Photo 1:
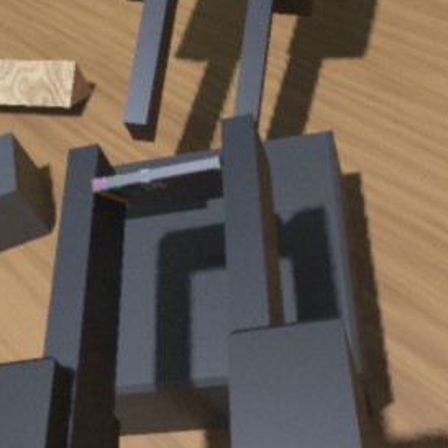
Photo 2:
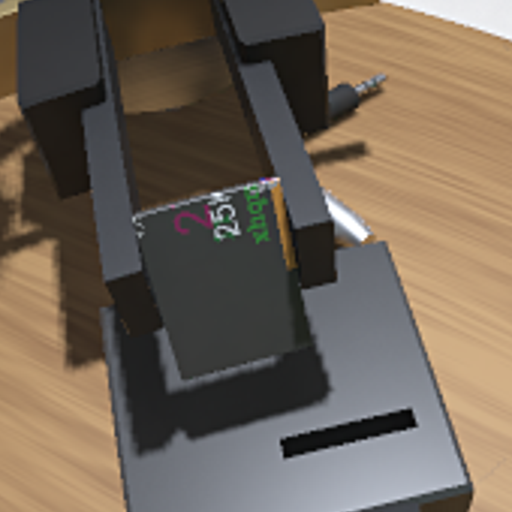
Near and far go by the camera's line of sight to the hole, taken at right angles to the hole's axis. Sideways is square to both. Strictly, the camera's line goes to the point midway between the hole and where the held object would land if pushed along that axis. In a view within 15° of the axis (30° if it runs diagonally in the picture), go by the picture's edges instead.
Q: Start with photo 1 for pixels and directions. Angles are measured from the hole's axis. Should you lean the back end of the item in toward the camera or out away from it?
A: away

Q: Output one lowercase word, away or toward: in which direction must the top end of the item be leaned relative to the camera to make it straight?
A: away

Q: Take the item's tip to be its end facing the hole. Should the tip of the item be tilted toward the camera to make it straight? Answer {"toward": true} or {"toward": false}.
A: {"toward": true}

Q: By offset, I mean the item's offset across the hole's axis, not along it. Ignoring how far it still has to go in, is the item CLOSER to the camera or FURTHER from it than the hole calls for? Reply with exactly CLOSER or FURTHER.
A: CLOSER

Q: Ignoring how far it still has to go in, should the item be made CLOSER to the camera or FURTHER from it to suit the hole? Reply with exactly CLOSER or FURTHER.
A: FURTHER

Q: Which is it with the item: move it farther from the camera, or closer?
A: Move it farther from the camera, 16.1 mm.

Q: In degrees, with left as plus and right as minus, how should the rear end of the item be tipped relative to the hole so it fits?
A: -10°

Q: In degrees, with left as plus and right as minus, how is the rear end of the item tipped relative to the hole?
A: +10°

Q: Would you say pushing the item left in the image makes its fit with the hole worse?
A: No

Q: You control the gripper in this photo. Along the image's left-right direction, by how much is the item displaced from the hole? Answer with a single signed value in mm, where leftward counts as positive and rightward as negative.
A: -9.7 mm

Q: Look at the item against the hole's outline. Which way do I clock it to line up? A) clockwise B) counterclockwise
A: A

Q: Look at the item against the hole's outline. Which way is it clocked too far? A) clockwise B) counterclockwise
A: B
